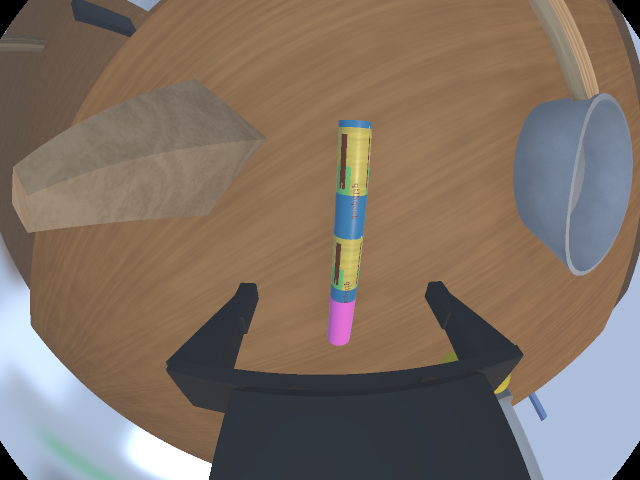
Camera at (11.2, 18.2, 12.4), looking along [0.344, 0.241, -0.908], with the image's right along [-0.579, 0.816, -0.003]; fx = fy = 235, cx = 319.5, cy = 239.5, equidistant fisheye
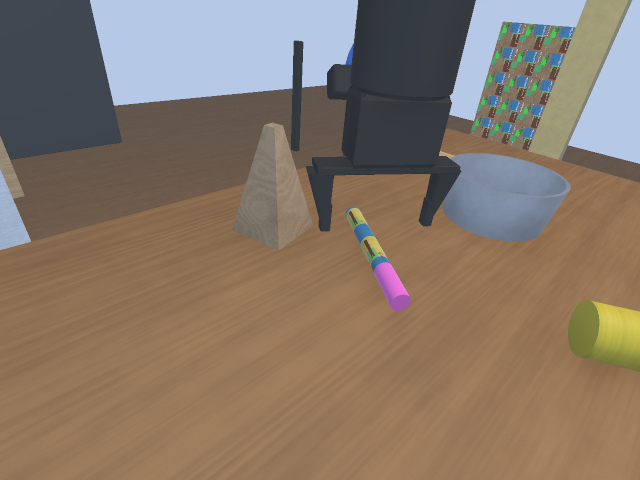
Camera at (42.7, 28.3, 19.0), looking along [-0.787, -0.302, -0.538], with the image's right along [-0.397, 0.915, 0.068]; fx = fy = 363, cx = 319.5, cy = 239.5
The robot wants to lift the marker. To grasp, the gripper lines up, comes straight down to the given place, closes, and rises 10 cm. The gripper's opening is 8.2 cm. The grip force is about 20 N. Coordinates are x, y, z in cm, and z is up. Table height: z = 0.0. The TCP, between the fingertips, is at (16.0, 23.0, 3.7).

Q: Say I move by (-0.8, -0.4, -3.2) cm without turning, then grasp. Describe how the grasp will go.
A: It's held firmly, and lifts cleanly.
